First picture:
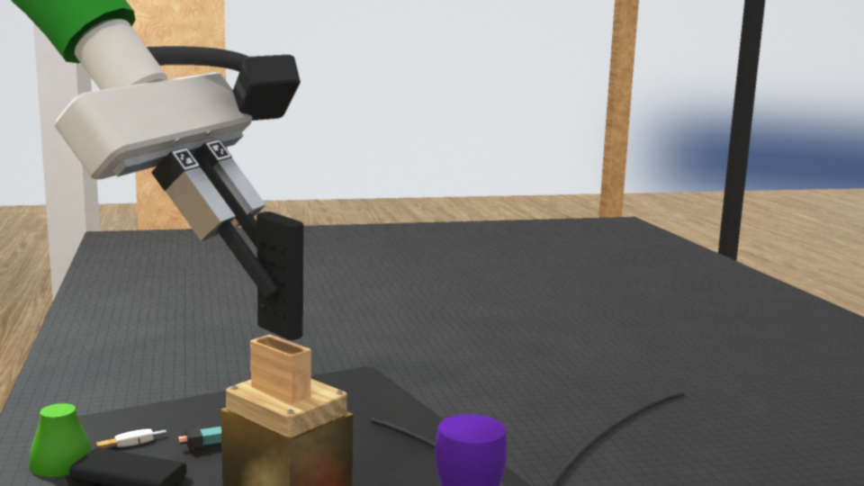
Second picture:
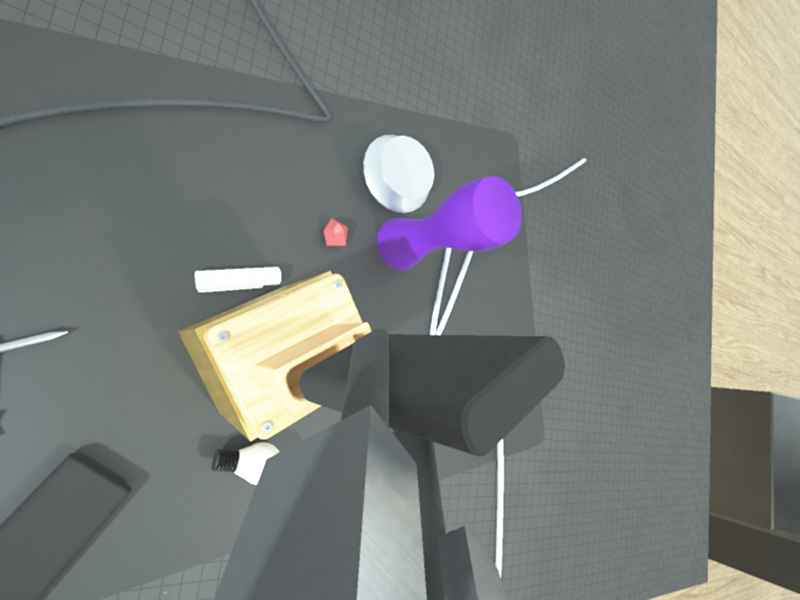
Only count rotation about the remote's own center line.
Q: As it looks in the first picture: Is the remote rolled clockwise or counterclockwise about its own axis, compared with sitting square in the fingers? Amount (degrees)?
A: 15° clockwise
